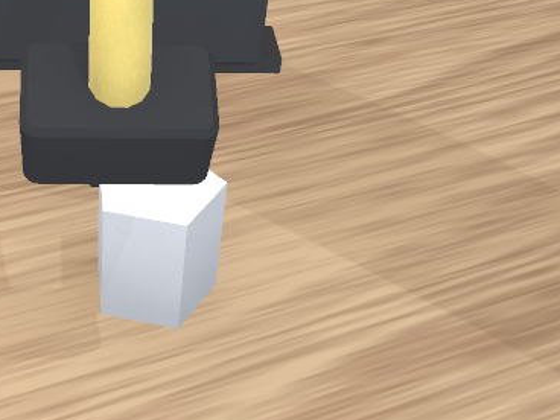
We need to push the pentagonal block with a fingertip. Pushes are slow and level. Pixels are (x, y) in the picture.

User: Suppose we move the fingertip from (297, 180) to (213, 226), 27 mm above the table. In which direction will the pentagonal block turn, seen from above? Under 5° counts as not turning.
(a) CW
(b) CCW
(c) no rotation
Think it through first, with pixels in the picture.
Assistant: In the picture, it goes mostly left.
The center of mass is at (154, 236). Projected to the push's height, it's at (155, 221).
The push's line passes below the center of mass.
Pushing left, below the center of mass, turns it clockwise.
Answer: a
